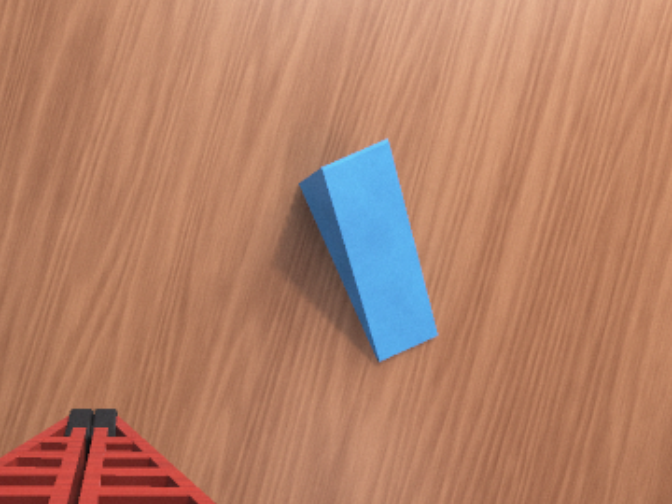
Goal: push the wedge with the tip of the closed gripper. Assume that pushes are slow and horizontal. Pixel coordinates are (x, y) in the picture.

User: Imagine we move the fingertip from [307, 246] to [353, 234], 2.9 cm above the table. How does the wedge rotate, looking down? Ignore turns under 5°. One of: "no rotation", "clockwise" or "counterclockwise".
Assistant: no rotation
